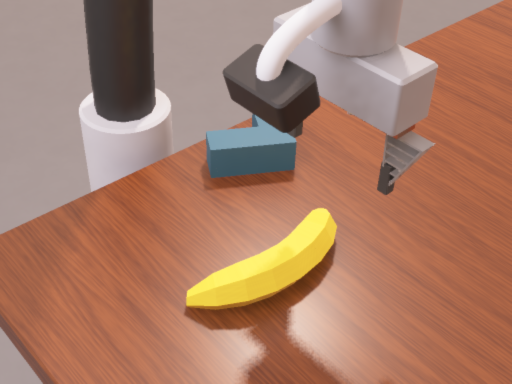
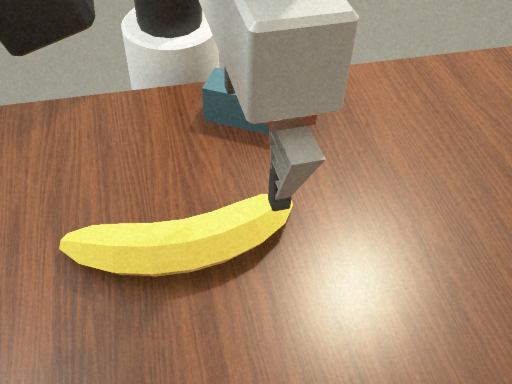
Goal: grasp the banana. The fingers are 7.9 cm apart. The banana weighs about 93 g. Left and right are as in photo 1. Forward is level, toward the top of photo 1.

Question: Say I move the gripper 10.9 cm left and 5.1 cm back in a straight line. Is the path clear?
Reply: Yes
